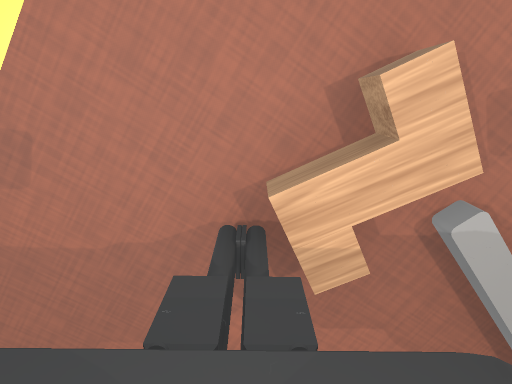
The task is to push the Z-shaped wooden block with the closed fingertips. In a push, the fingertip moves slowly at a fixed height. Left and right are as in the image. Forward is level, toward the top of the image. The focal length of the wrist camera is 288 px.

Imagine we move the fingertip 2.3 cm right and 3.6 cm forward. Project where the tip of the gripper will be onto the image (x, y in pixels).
(287, 178)

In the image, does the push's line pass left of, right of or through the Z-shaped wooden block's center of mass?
Left of it

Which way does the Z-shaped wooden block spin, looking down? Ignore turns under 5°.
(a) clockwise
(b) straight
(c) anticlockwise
a
